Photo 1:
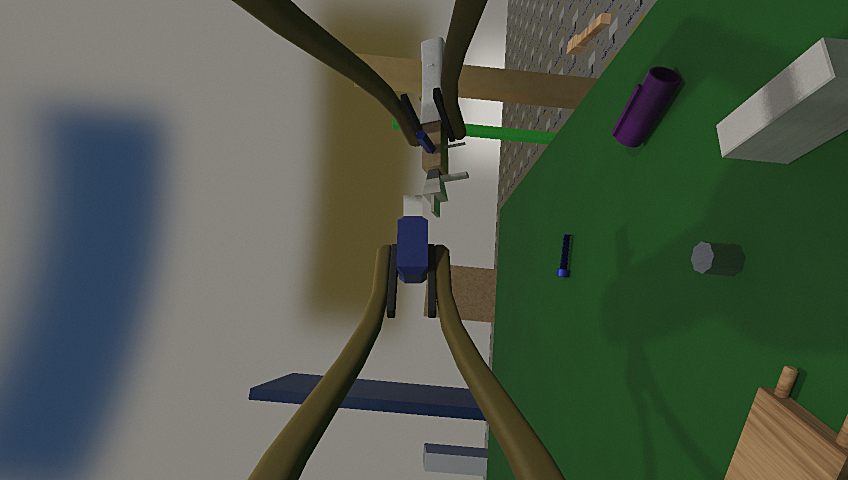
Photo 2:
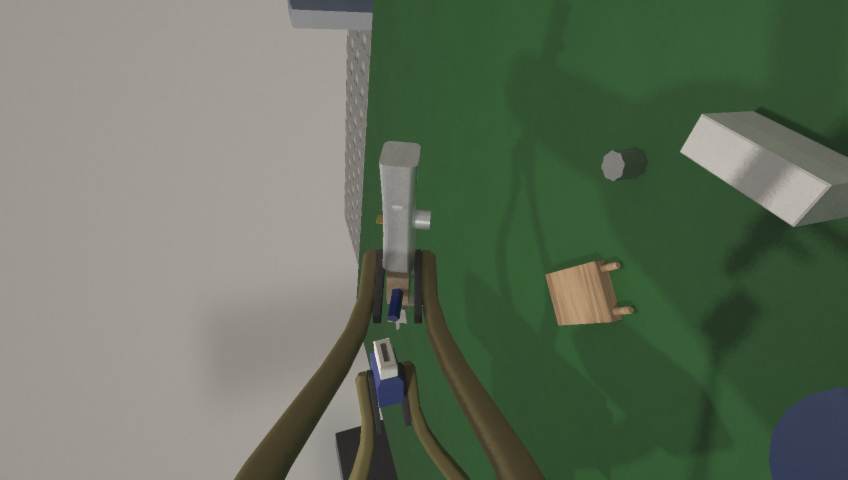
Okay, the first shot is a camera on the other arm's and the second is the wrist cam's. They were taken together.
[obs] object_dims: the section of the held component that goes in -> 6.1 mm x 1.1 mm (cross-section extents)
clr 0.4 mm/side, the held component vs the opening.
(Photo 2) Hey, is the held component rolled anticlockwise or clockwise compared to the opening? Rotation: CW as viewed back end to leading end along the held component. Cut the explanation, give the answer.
Clockwise
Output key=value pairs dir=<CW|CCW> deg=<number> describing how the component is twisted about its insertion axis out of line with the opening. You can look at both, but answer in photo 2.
dir=CW deg=21
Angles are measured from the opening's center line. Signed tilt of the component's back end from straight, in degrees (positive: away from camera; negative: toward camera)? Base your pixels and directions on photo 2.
-2°
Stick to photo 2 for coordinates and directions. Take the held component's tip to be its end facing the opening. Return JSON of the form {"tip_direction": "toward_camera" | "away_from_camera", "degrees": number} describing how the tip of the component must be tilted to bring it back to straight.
{"tip_direction": "toward_camera", "degrees": 2}
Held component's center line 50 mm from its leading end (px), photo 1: (435, 85)
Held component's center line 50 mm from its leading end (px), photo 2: (399, 209)
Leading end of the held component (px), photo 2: (398, 322)
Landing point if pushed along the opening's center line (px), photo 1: (435, 215)
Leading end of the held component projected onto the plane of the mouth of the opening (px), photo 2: (398, 322)
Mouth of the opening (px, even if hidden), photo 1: (413, 202)
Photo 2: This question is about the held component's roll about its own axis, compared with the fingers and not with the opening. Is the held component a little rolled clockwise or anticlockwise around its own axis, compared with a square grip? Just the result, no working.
Clockwise
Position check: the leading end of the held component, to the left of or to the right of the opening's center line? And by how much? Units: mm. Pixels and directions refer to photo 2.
Right, 4.8 mm
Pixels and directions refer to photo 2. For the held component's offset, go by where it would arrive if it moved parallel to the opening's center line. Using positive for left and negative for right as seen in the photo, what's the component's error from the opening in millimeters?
-4.8 mm
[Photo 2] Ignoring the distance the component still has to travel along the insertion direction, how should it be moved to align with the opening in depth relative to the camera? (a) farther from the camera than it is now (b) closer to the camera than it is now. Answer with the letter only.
b
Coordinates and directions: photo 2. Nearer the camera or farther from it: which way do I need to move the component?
Nearer the camera.
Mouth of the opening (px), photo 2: (385, 352)
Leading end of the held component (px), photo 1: (435, 214)
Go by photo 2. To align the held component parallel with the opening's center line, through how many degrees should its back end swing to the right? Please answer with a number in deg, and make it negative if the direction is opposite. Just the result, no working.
-1
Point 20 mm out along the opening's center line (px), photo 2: (382, 313)
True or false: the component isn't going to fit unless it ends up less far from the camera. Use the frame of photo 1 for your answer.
True
